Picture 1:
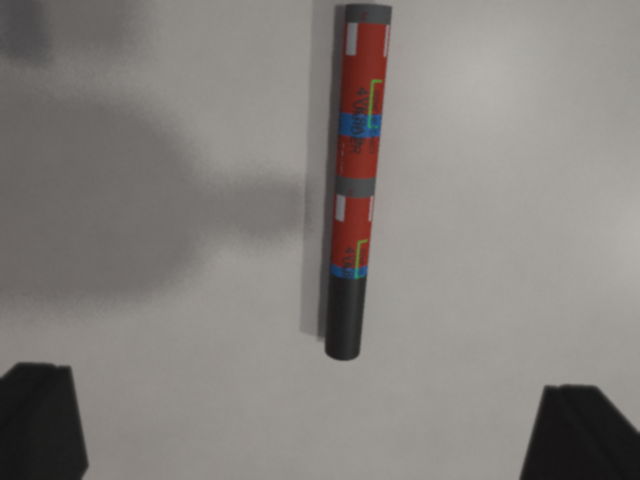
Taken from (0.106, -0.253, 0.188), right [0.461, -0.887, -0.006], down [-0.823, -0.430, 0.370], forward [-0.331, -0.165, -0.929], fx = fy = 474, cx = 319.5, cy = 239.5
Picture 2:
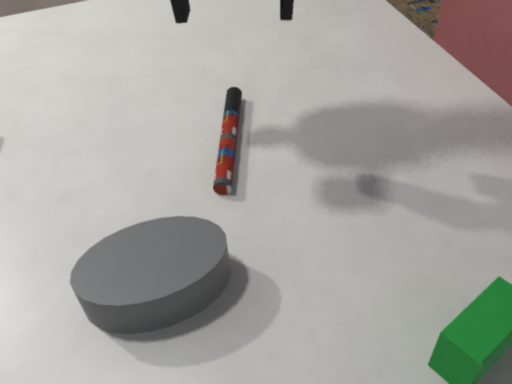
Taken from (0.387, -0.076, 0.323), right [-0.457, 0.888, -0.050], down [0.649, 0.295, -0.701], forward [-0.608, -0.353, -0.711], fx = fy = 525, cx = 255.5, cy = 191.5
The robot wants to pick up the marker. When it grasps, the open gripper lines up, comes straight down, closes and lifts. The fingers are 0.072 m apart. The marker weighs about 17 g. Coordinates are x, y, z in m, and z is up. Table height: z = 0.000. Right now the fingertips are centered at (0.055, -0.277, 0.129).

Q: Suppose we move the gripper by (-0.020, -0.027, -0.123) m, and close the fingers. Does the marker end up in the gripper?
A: Yes
